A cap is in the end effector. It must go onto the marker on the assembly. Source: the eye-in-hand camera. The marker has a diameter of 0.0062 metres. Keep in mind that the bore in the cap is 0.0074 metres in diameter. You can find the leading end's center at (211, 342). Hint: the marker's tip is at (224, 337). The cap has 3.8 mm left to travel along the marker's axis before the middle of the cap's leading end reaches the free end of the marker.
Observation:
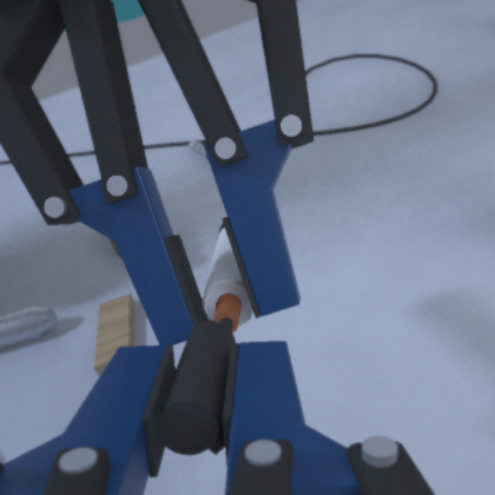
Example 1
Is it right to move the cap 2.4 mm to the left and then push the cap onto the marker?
No. That move goes the wrong way. Tilt the cap's tail end 2 degrees to the right, pivoting on its leading end. Move the cap 2.4 mm to the right. Then guide it straight on.
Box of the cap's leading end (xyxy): [187, 320, 235, 363]
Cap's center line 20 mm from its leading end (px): (197, 391)
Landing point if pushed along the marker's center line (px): (213, 334)
